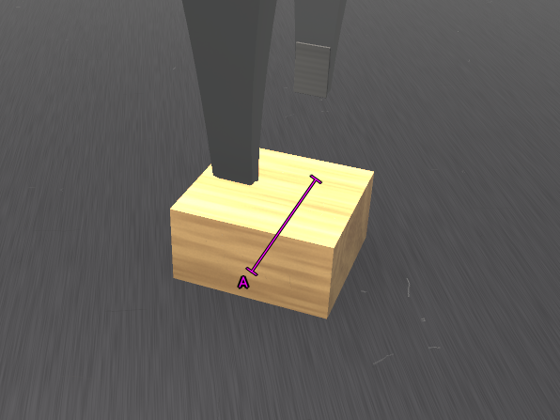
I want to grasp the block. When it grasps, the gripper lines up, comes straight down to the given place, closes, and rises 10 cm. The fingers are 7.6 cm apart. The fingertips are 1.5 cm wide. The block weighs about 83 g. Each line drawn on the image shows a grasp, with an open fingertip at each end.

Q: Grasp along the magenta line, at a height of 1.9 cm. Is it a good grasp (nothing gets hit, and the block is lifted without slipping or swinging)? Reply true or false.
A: true
